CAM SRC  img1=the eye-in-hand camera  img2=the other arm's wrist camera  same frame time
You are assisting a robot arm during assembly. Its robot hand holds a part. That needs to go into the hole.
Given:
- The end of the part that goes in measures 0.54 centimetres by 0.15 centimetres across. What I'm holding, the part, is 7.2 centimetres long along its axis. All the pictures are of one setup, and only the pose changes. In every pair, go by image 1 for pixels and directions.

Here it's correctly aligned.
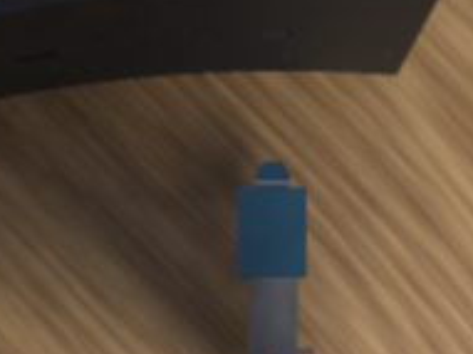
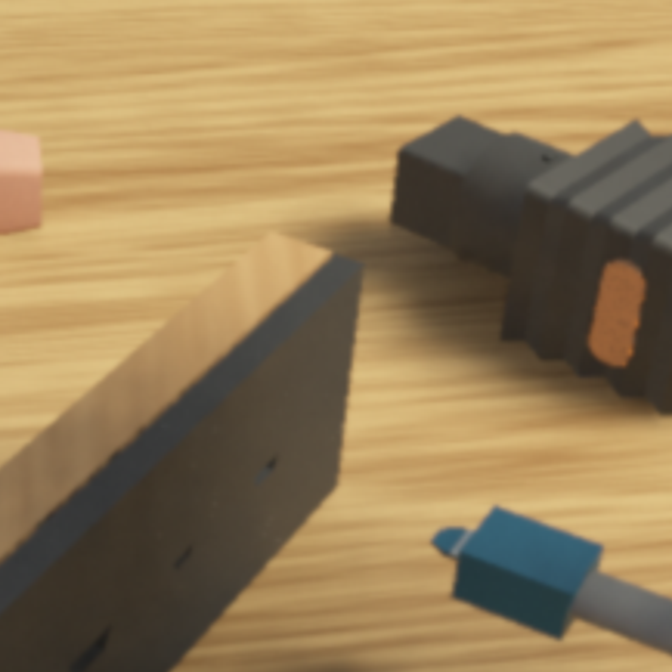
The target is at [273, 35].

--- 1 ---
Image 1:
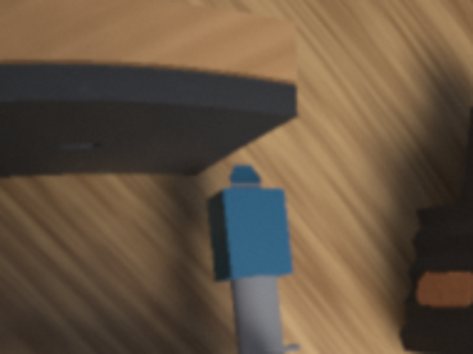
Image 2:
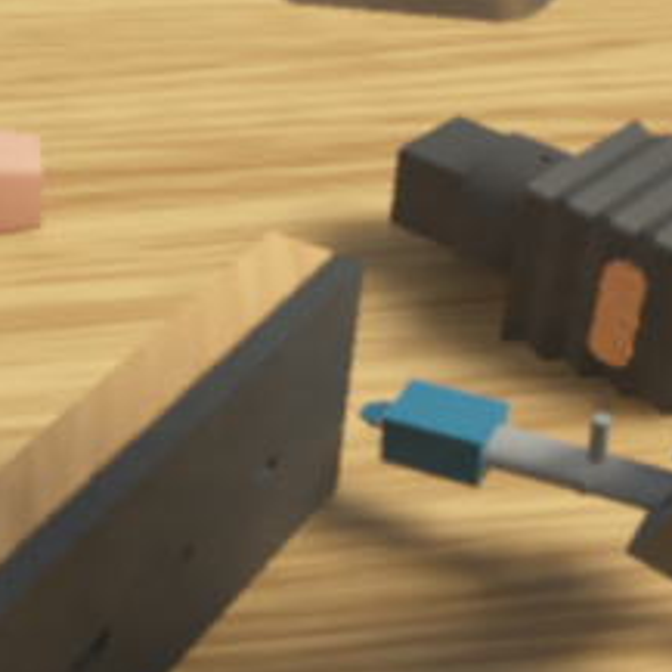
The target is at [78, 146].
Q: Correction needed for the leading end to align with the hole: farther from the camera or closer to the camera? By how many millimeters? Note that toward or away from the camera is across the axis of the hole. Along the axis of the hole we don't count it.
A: Closer, 13.9 mm

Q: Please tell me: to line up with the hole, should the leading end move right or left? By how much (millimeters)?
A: Left, 23.6 mm

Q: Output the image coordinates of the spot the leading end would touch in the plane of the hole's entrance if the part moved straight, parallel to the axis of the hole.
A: [241, 162]

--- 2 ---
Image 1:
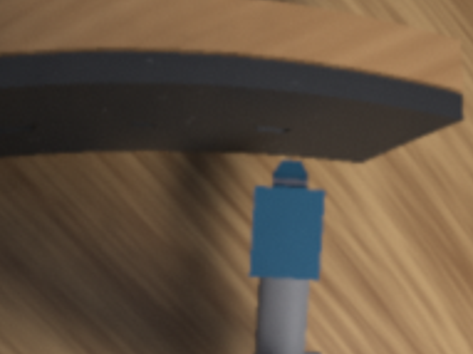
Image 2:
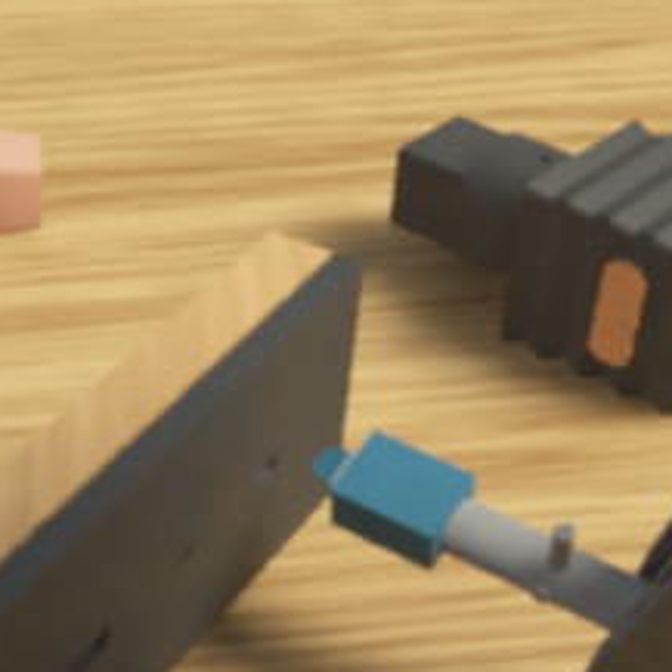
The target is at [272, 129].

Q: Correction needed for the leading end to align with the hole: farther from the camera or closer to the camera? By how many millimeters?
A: Farther, 2.0 mm

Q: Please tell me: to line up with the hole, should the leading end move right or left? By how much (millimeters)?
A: Left, 2.9 mm

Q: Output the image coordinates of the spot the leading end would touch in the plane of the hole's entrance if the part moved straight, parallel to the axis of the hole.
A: [291, 126]

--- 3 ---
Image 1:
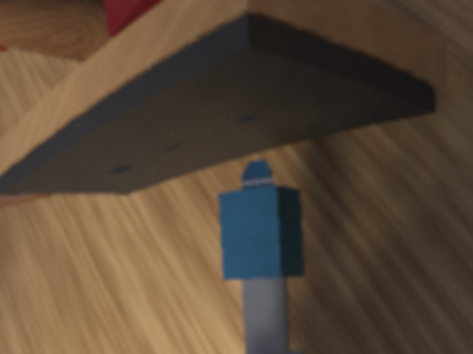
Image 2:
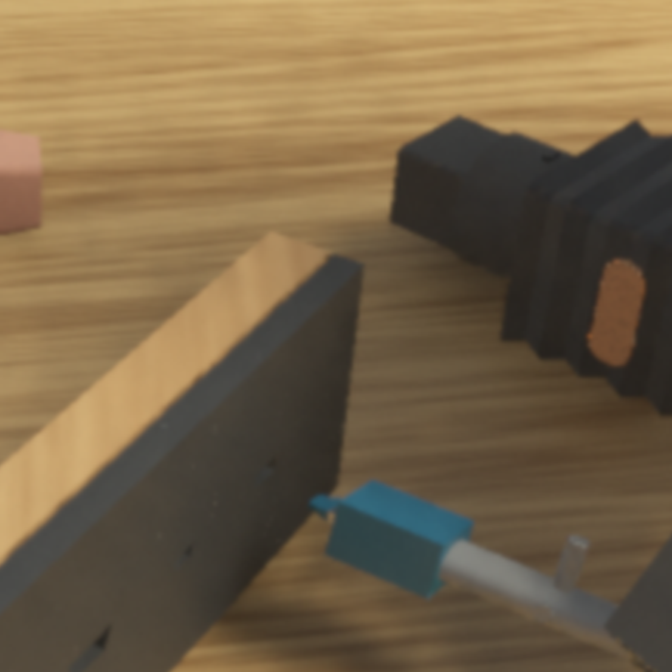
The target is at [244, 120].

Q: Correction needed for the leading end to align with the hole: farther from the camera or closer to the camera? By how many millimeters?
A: Closer, 1.0 mm

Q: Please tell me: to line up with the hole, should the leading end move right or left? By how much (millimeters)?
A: Left, 2.0 mm

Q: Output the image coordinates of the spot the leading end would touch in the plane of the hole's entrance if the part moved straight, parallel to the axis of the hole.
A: [257, 121]
